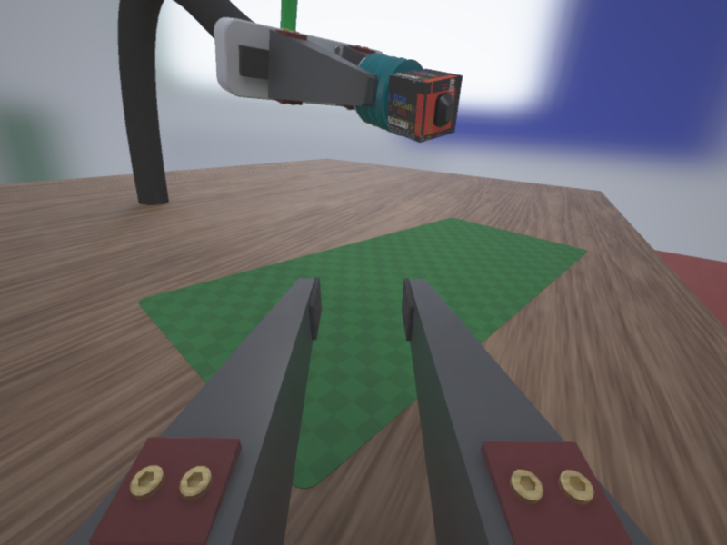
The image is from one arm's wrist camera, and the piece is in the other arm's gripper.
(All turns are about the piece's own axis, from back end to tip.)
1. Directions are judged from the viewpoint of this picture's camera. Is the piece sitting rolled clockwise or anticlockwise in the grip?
anticlockwise
